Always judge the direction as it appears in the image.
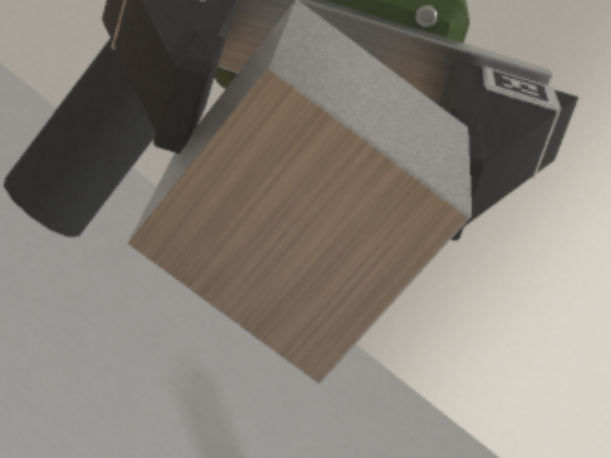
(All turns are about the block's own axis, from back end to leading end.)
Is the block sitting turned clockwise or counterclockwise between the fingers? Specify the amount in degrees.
Clockwise, 20°
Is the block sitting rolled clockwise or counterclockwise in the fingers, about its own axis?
Clockwise
